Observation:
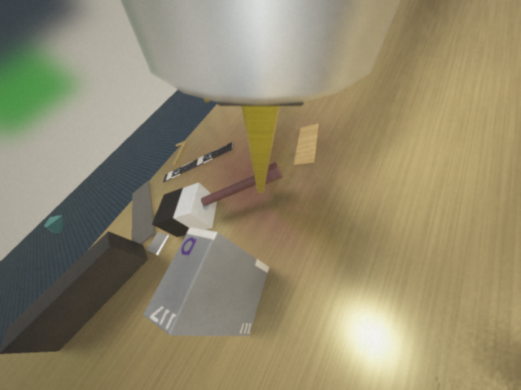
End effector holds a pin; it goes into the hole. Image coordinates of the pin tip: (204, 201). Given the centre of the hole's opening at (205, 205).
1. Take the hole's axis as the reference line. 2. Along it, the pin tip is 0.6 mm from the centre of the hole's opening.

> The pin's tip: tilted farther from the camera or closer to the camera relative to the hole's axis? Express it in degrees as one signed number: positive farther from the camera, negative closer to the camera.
-3
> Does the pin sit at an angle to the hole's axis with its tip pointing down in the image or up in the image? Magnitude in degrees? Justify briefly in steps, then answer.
Tip at (204, 201)
50 mm back along its center line: (253, 180)
If it were straight, that would be at (253, 186)
The difference has a component of 5.2 px up in the image
At about 1.24 px/mm, that's 5.2 / 1.24 = 4.2 mm
Its back end leans asin(4.2 / 50) = 5° that way, so its tip points down in the image
Answer: 5 degrees down
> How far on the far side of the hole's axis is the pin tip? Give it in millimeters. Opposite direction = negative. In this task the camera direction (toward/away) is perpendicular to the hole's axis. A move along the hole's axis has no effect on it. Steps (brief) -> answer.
Tip at (204, 201), hole at (205, 205)
Gap along the axis ≈ 0.6 mm
Pushed straight in, it lands at (203, 201)
Its miss has a component of 1.0 px closer to the camera
Scale that way ≈ 0.7 px/mm
Offset = 1.0 / 0.7 = 1.4 mm
Answer: -1.4
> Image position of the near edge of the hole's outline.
(202, 206)
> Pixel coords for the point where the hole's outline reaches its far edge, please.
(208, 204)
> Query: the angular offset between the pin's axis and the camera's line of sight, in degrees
57
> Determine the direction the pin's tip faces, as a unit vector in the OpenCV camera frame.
[-0.89, 0.35, 0.29]
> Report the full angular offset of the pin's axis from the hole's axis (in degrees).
6
